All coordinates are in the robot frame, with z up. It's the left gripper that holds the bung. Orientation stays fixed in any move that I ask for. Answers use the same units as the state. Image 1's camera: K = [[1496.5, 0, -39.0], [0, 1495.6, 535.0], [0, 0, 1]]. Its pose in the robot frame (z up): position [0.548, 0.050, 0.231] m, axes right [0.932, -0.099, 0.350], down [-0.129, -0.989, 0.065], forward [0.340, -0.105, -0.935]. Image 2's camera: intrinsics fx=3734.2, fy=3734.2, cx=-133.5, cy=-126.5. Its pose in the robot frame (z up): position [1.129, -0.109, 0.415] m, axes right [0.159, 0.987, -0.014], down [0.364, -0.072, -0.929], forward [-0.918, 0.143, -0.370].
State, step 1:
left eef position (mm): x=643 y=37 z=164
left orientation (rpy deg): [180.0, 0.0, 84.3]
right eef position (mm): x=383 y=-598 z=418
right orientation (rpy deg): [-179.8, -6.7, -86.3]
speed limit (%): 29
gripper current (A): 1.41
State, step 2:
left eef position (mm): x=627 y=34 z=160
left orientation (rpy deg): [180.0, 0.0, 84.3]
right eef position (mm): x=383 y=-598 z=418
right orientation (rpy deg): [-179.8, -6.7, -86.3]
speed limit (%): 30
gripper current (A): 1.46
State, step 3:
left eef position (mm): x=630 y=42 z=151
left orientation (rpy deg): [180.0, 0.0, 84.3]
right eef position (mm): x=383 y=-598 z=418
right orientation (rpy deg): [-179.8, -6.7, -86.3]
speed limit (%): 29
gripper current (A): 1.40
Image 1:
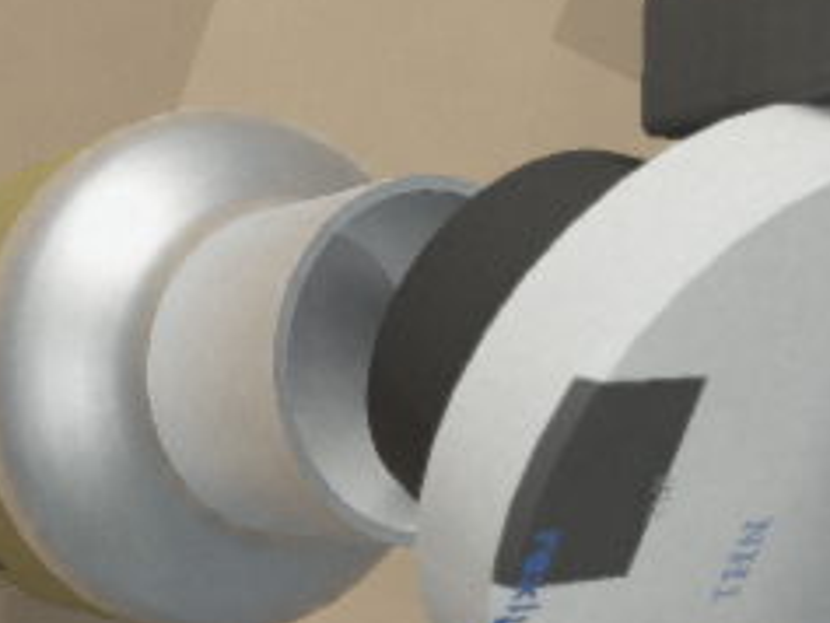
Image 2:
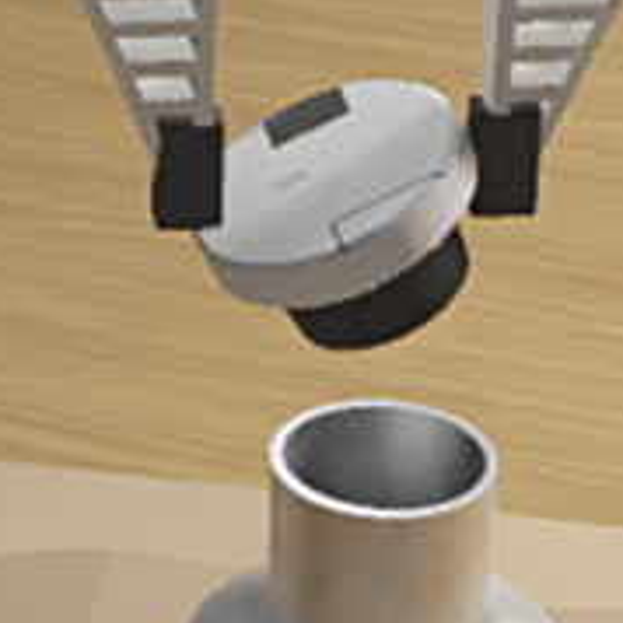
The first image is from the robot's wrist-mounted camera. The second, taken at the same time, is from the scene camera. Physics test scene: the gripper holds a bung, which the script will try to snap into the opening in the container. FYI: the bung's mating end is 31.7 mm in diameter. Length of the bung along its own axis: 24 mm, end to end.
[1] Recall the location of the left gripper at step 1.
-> x=643 y=37 z=164
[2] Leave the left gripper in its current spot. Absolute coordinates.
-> x=630 y=42 z=151
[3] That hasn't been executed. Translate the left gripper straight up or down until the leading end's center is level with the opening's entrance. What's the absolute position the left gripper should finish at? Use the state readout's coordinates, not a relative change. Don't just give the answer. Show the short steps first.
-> Now at x=630 y=42 z=151
Move by x=0 y=0 z=-24
x: 630 + 0 = 630
y: 42 + 0 = 42
z: 151 - 24 = 127
=> x=630 y=42 z=127
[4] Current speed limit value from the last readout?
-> 29%
